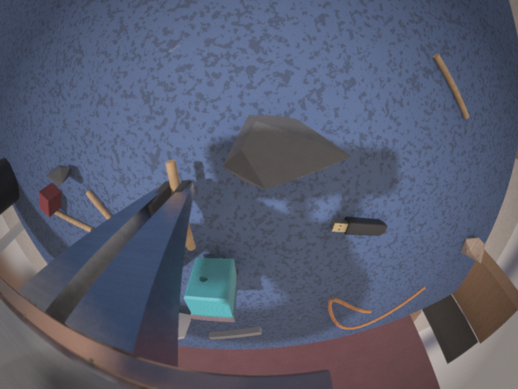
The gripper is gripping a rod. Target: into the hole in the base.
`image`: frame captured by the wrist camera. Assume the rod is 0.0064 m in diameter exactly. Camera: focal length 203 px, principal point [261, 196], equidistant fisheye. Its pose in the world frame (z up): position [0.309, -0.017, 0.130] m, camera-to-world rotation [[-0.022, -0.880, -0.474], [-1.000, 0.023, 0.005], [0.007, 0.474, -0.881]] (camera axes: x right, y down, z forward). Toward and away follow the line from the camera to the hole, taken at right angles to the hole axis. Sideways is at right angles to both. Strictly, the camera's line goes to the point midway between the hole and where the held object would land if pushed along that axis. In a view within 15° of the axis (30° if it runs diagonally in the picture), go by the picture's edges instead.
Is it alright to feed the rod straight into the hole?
No. Move the rod 1.5 mm right and 11.4 mm towards the camera. Then push it straight in.
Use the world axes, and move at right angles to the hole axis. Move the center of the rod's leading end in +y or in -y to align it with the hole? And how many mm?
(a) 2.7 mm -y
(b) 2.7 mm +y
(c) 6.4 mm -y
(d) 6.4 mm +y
c
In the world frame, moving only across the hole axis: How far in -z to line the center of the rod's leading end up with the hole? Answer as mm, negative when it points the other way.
-9.5
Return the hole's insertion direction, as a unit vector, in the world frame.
[-1.00, 0.00, 0.00]
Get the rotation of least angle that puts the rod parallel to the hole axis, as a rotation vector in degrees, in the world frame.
[0, 0, 0]
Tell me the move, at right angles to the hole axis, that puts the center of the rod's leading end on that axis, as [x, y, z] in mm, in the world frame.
[0.0, -6.4, 9.5]
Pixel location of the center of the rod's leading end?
[191, 247]
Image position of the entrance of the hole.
[203, 278]
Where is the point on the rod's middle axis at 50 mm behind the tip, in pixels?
[175, 186]
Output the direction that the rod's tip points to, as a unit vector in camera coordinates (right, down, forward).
[0.02, 0.88, 0.47]
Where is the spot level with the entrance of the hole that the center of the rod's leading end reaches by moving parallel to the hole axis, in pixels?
[198, 269]
